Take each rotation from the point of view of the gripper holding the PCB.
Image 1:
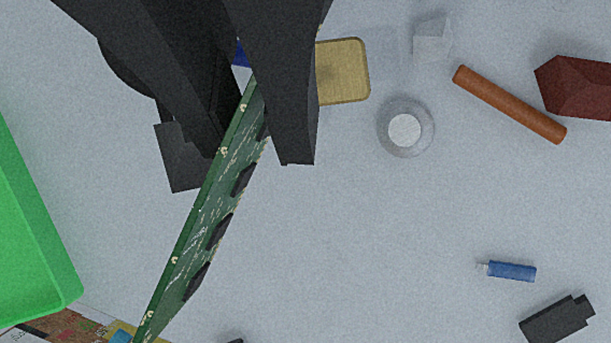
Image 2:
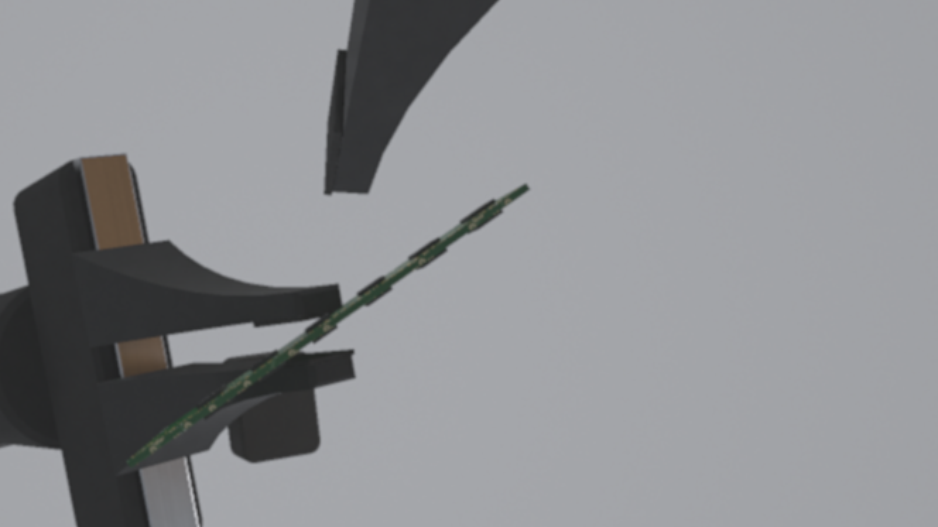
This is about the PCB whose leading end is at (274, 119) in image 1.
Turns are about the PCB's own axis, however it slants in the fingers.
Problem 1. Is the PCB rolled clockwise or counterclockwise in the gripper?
Clockwise
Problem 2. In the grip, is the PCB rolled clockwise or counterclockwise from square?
Clockwise
